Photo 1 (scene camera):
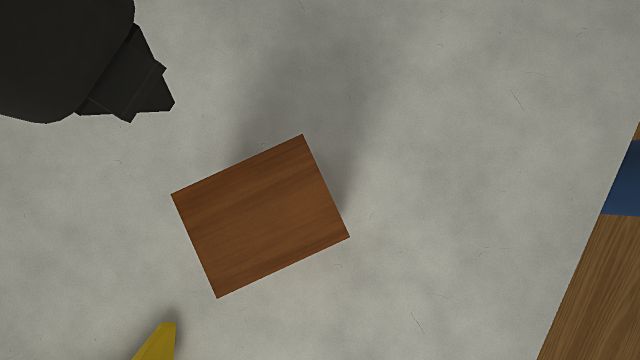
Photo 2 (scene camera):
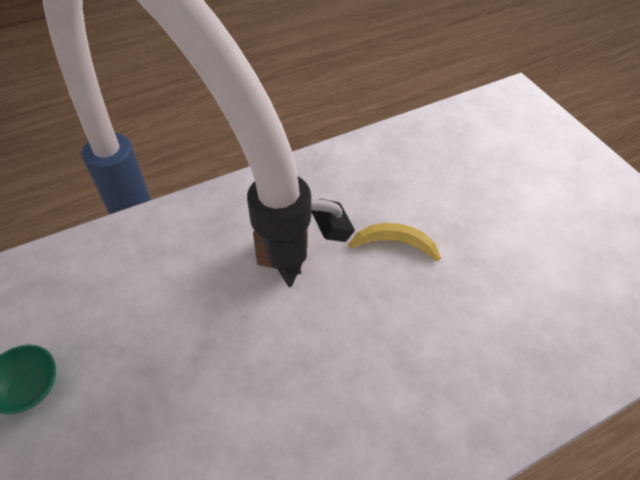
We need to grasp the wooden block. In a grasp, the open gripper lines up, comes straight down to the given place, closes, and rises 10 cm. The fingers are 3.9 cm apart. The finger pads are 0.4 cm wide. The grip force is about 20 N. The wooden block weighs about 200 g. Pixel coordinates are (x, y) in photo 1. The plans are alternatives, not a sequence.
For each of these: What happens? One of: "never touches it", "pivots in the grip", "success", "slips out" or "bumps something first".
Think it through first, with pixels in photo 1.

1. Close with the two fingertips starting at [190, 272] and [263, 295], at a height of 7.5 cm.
Way in: clear.
The fingers overlap it by 1.0 cm from their tips.
They meet a corner or a slope.
That's too steep for friction to hold.
Answer: slips out

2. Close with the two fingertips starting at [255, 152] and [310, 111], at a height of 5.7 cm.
Way in: a finger hits the wooden block at [237, 163].
Answer: bumps something first
